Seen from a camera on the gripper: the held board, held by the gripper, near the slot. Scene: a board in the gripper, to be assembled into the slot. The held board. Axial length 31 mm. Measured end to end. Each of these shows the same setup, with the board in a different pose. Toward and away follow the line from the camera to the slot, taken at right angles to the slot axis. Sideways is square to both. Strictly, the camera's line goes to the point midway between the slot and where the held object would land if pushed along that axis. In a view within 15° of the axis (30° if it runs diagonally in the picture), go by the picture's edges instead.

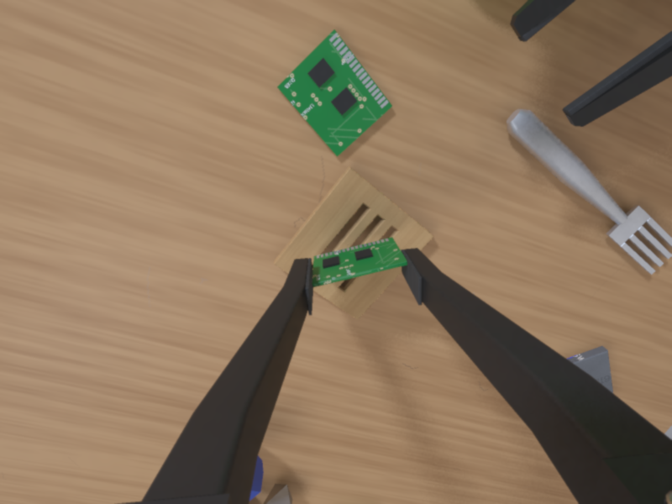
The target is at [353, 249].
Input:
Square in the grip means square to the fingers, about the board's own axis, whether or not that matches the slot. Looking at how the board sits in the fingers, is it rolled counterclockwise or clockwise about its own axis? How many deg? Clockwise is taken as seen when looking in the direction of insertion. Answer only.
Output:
counterclockwise, 9 degrees
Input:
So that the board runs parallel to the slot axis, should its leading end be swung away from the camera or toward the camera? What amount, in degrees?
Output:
toward, 3 degrees
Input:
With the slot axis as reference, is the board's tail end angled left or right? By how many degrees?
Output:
left, 2 degrees
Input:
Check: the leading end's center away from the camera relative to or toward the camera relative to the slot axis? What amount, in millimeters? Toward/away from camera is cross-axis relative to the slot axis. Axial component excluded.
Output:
toward, 2.3 mm

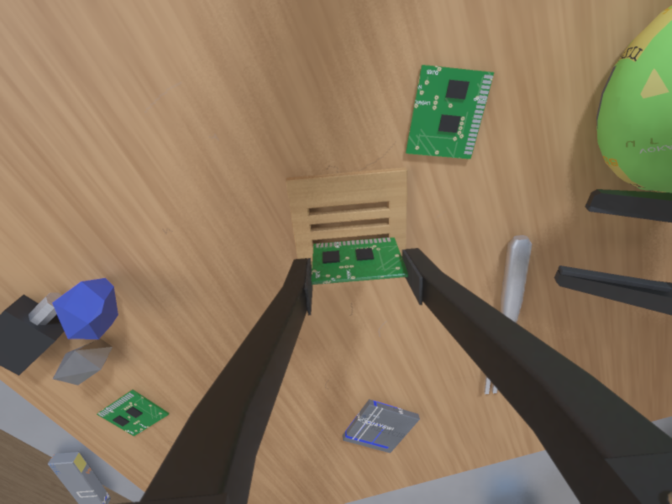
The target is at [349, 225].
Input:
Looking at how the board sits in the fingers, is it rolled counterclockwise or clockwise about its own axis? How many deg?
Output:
0 degrees
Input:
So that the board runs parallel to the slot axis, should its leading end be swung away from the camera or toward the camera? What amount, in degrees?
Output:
0 degrees
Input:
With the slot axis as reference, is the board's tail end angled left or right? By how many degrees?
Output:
0 degrees
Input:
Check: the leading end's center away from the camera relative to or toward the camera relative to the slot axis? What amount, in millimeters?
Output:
toward, 0.1 mm

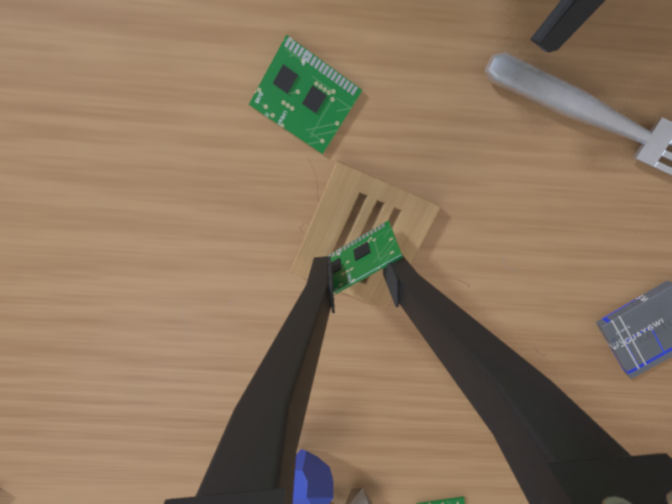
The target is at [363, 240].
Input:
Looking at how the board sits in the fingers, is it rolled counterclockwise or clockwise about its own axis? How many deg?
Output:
counterclockwise, 28 degrees
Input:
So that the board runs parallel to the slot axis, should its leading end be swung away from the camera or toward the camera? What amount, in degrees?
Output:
away, 9 degrees
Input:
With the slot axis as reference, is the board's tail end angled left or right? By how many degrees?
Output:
left, 3 degrees
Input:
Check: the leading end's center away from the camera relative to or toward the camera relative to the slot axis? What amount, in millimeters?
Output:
toward, 2.1 mm

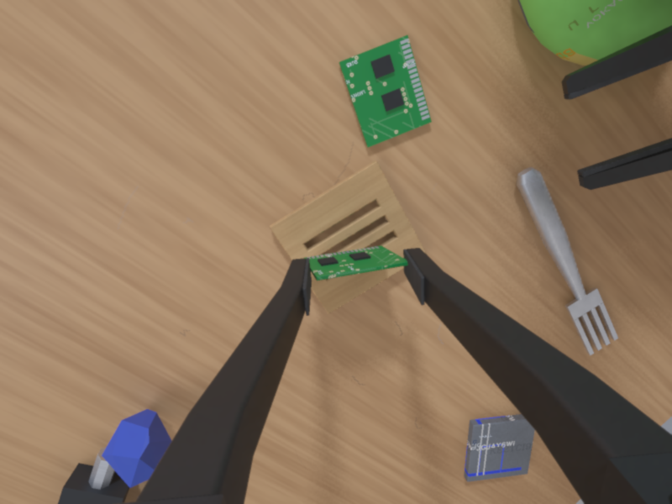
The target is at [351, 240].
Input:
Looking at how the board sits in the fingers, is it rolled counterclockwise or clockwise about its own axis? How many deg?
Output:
counterclockwise, 1 degree
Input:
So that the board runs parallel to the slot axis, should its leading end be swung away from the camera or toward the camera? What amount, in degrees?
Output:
0 degrees
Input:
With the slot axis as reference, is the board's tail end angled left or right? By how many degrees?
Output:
right, 7 degrees
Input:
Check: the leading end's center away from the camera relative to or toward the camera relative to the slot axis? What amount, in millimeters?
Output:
away, 1.5 mm

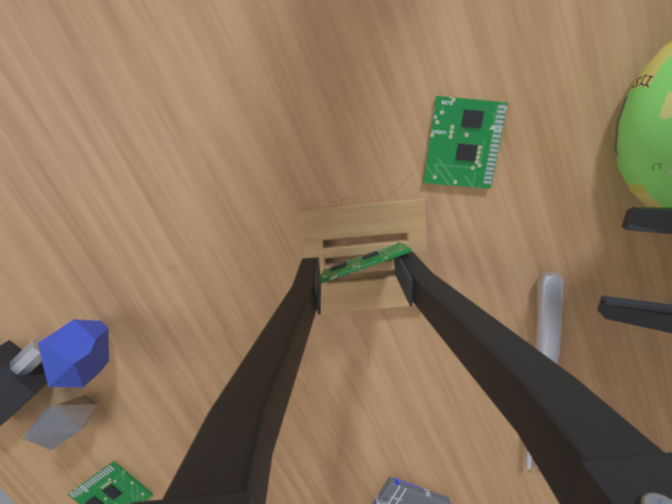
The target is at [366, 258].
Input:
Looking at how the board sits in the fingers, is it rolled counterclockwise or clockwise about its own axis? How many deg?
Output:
counterclockwise, 15 degrees
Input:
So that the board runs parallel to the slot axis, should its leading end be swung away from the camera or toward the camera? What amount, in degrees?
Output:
toward, 11 degrees
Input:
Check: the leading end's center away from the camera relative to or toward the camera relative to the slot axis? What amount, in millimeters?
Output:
toward, 2.2 mm

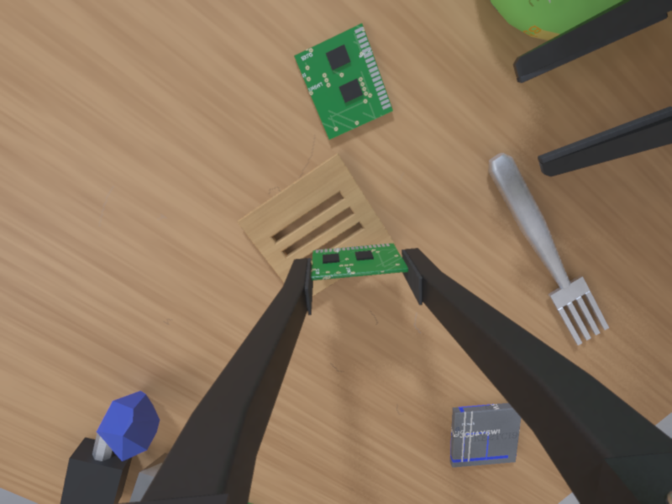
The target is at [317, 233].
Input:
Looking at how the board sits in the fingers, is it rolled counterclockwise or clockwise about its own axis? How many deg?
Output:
0 degrees
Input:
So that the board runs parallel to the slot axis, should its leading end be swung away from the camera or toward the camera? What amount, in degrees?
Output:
away, 1 degree
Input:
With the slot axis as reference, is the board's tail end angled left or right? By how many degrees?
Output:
left, 1 degree
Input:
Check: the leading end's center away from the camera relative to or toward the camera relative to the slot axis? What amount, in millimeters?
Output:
away, 6.7 mm

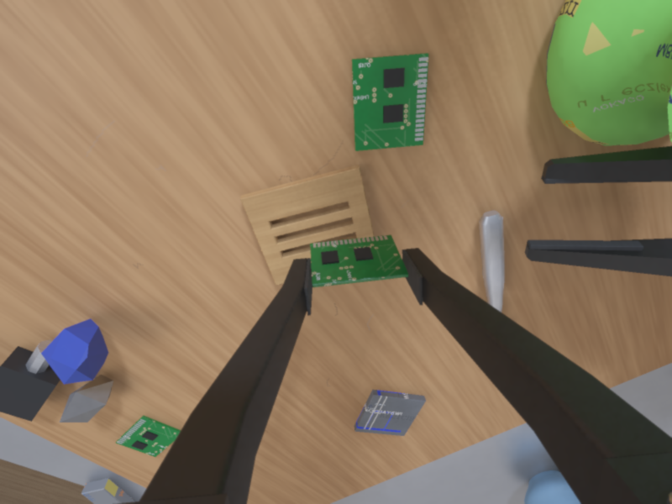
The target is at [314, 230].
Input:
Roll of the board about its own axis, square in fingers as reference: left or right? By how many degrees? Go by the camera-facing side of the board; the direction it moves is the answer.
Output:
0 degrees
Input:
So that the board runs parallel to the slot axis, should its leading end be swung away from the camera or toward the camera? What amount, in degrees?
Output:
0 degrees
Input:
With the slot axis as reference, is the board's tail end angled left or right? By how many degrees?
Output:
0 degrees
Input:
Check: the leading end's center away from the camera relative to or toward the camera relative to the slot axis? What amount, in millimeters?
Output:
toward, 1.4 mm
